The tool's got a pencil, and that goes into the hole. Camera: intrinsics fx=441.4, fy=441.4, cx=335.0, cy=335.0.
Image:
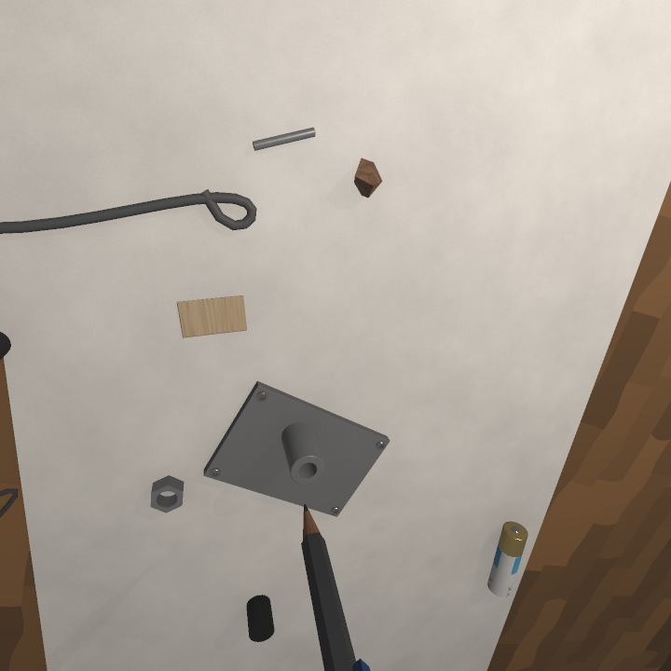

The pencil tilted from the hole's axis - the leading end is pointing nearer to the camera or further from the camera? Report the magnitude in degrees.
Further, 6.1 deg
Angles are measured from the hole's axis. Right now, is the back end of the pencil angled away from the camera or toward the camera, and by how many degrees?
Toward the camera, 6.1 degrees
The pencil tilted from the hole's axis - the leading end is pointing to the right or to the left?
Right
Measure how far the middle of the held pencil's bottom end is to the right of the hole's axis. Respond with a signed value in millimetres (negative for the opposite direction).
-6.8
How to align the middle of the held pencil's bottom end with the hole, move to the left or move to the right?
Right
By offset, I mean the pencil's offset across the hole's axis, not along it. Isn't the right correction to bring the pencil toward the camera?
No
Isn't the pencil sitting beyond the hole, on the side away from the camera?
No
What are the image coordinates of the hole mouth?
[307, 470]
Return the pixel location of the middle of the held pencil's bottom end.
[304, 505]
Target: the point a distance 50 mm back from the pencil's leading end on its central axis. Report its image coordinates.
[322, 584]
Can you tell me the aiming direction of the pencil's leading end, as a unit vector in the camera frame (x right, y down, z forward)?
[-0.21, -0.28, 0.94]
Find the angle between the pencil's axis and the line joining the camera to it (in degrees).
38.3 deg
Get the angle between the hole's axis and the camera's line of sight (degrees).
40.5 deg
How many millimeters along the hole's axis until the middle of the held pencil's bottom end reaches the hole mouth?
36.0 mm
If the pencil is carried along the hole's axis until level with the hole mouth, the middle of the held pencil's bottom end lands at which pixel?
[292, 461]
